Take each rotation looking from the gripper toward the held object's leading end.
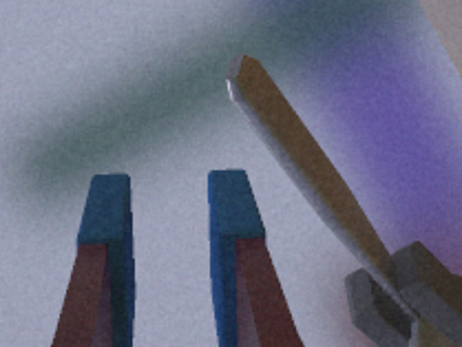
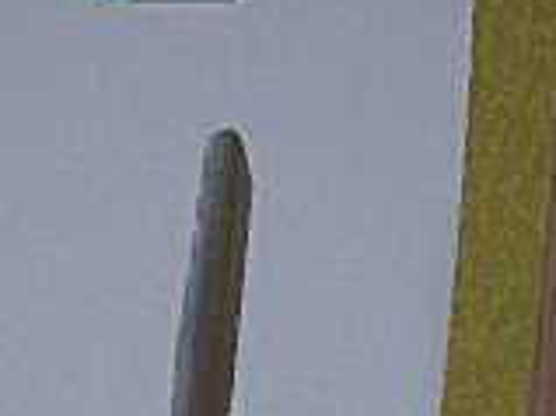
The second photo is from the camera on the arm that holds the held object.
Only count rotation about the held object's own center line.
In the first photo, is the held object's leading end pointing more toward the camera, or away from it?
toward

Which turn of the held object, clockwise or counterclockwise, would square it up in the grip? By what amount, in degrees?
14° clockwise
